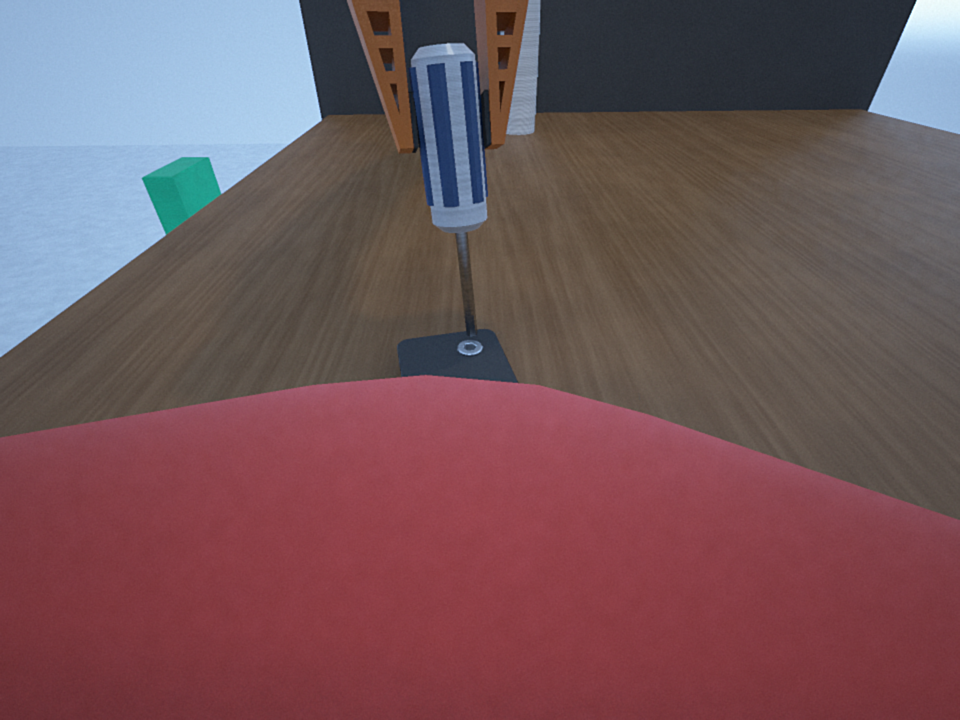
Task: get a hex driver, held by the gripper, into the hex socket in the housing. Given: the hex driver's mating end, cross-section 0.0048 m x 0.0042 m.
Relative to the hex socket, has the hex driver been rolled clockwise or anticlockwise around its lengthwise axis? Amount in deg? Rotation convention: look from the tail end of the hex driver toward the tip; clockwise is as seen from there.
Can't tell exactly from this view: probably between 11° clockwise and 25° anticlockwise. I'd look again from closer, or from another side.
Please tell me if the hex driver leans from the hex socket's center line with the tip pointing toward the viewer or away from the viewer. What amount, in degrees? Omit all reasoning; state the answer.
7° toward
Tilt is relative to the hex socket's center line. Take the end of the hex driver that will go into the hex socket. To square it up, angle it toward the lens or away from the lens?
Away from the lens
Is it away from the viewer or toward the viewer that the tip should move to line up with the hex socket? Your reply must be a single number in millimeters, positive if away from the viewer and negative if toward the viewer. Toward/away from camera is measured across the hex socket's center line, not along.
-6.3
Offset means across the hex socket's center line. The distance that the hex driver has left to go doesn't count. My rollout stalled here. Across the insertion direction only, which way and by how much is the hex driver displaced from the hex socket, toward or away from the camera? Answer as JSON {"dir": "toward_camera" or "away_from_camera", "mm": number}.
{"dir": "away_from_camera", "mm": 6.3}
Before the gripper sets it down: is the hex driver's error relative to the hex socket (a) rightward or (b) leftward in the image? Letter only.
a
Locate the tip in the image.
(472,334)
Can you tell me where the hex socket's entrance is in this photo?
(469,346)
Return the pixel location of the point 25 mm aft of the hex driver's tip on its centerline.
(466,279)
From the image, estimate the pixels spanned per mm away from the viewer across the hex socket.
1.4
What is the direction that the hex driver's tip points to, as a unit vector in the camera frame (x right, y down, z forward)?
[0.09, 0.86, 0.50]
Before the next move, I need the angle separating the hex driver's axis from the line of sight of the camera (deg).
63
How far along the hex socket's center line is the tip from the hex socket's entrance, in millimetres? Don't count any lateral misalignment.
1.7 mm
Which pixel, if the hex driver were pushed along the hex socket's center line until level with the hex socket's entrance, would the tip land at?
(472,337)
